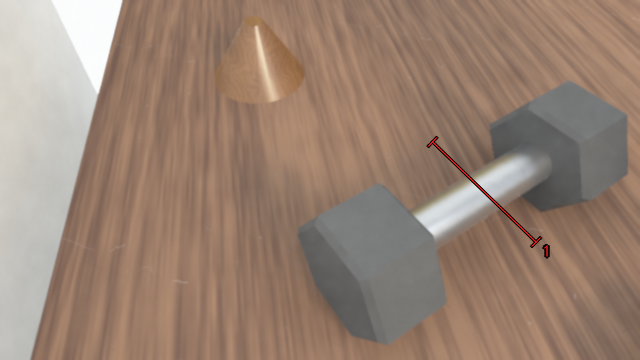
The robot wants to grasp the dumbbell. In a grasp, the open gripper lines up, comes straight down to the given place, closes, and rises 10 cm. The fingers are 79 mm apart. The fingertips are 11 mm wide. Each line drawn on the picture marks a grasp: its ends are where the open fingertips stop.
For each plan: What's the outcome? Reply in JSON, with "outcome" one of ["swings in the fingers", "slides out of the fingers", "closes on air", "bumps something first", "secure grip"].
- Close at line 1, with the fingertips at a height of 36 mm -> {"outcome": "slides out of the fingers"}
